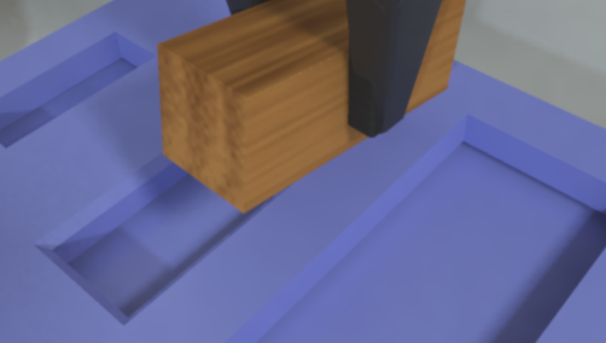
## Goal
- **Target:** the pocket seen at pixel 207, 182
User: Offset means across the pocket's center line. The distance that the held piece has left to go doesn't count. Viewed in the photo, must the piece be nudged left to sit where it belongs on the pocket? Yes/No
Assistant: Yes

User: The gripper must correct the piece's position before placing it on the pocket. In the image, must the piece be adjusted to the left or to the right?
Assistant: To the left

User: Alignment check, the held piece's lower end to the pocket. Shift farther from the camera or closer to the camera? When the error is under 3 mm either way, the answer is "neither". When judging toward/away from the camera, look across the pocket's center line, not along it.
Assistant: neither

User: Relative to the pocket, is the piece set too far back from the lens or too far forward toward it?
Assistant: Too far back from the lens, 0.8 mm.

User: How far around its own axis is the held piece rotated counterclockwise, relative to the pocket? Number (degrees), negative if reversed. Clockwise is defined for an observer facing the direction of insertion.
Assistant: -2

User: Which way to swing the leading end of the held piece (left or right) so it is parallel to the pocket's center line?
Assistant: Right

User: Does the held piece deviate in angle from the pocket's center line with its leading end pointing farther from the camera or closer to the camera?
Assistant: Closer

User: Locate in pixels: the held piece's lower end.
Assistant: (317, 119)

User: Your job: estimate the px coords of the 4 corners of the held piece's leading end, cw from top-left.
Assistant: (162, 154), (370, 51), (447, 89), (243, 213)

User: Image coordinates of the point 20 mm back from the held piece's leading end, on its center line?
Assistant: (326, 21)

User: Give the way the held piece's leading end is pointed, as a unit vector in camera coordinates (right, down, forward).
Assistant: [-0.07, 0.81, 0.58]

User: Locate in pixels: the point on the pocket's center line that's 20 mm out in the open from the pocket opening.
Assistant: (193, 103)

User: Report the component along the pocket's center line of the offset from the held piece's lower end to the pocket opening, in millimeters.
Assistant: 12.8 mm

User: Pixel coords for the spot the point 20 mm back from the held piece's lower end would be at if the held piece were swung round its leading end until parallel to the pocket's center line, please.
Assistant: (314, 29)

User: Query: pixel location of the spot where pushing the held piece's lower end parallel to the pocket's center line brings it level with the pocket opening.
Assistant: (318, 167)

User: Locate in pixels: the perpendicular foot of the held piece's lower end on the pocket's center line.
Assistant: (198, 134)

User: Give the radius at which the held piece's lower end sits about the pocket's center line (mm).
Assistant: 21.7 mm
